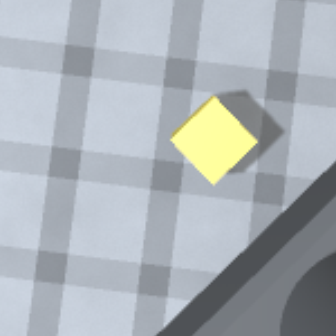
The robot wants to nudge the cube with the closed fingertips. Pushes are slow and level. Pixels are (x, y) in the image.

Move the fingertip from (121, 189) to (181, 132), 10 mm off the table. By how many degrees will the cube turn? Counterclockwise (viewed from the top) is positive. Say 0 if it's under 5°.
-32
